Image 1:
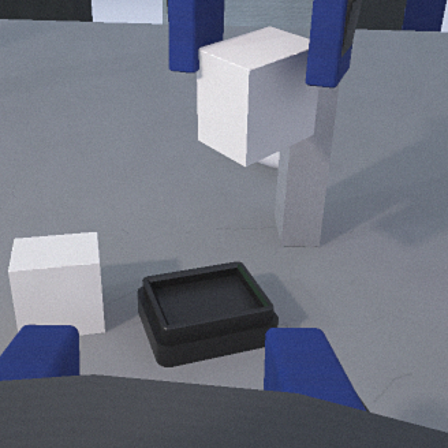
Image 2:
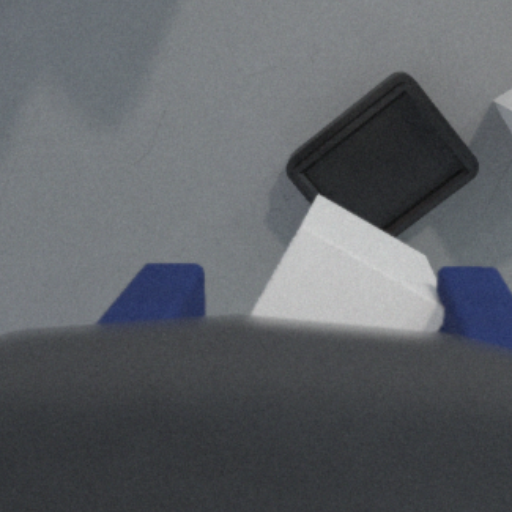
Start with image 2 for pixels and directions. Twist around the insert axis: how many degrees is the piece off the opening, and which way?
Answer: 22°, counterclockwise

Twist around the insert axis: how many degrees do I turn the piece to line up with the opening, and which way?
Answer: 22°, clockwise

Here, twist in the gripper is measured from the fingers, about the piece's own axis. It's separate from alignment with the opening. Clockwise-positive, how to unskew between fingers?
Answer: -29°

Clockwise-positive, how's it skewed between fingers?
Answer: +29°

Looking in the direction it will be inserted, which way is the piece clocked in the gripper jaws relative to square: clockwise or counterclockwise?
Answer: Clockwise

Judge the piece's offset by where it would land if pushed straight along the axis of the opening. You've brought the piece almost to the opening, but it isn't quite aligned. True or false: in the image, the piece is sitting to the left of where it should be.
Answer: True

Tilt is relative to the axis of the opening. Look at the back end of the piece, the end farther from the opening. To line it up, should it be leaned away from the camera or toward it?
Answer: Away

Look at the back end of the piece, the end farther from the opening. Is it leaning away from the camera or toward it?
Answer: Toward it

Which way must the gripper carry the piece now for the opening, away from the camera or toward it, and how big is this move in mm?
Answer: Toward the camera, 6.8 mm.

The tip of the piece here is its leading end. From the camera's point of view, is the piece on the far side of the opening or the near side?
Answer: The far side

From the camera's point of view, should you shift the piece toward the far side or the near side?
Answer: The near side
